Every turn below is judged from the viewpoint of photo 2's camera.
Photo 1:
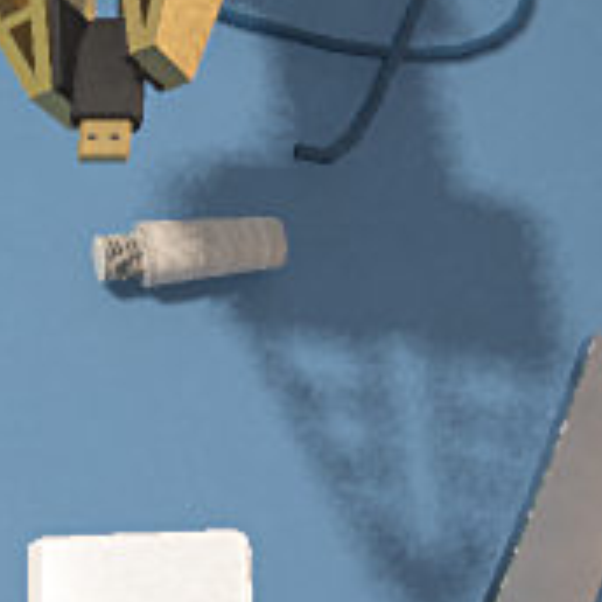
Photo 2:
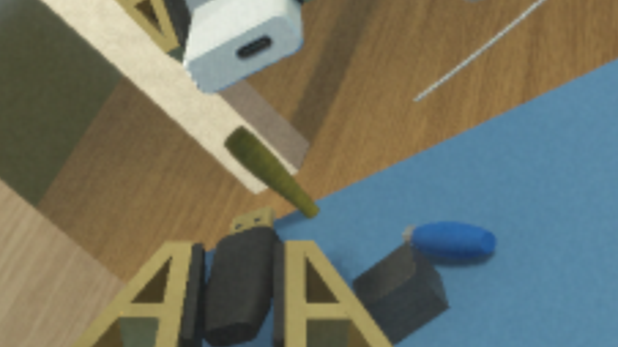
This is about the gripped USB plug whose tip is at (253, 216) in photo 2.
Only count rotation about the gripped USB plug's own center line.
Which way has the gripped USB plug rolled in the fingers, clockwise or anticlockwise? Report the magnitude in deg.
anticlockwise, 27°
